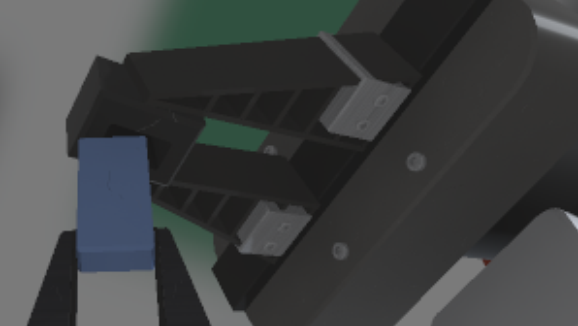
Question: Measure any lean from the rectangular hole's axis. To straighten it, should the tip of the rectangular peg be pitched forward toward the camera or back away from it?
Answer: The tip should be pitched back away from the camera.
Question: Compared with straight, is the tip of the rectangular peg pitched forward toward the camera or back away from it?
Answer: The tip is pitched forward toward the camera.
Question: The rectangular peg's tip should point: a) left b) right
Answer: a
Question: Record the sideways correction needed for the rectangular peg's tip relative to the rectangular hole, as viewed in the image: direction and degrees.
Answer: Left, 4°
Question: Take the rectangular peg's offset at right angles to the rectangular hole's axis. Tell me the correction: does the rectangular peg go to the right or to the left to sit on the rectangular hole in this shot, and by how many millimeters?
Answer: To the right, 5 millimeters
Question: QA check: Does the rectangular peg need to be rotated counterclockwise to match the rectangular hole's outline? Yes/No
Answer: No
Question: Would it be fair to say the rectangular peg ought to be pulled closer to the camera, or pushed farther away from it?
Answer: pushed
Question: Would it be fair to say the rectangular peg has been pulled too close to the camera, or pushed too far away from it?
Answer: pulled
